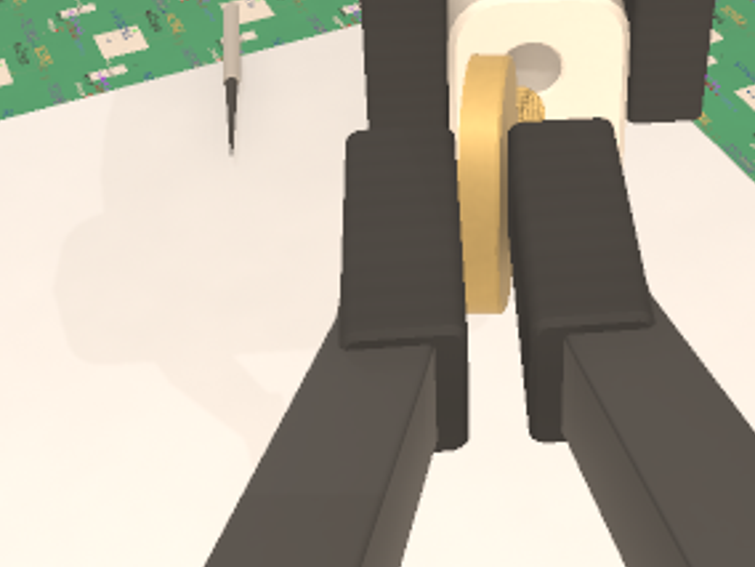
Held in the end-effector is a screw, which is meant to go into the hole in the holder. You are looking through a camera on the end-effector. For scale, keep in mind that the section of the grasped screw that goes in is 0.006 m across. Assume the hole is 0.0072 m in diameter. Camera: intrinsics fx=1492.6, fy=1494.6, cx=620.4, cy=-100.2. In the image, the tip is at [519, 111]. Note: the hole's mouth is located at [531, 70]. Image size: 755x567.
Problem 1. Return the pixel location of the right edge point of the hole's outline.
[561, 66]

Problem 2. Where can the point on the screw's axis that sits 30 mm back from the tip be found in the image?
[487, 187]

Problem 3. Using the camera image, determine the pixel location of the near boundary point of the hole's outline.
[527, 45]

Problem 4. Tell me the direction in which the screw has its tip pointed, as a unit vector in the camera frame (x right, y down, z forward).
[0.03, -0.09, 1.00]

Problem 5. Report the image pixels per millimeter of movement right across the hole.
8.7

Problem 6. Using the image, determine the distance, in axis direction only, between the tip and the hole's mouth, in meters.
0.0077 m

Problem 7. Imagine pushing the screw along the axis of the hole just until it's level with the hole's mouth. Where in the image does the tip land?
[513, 70]

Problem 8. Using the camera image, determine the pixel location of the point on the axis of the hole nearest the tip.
[537, 111]

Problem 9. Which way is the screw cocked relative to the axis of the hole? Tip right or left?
Right

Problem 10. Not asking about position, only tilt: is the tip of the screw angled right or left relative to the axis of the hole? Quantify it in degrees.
Right, 7°

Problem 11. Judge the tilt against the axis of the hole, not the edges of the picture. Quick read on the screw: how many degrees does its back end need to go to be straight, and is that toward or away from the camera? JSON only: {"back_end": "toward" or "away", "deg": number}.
{"back_end": "away", "deg": 25}

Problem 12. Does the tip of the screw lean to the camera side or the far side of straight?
It leans to the far side, by 25°.
